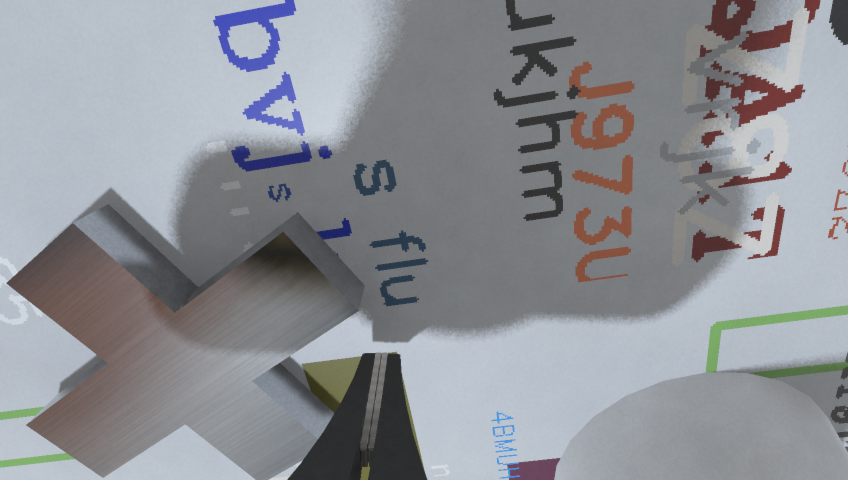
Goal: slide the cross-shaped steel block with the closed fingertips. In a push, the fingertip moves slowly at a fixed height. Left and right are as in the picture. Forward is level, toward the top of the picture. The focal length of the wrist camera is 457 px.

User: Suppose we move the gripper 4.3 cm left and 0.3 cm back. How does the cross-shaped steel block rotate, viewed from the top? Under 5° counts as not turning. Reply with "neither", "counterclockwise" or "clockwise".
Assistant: neither

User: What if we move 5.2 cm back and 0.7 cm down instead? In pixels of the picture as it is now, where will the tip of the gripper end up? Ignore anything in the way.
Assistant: [390, 479]

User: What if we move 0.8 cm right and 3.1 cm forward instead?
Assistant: [410, 248]
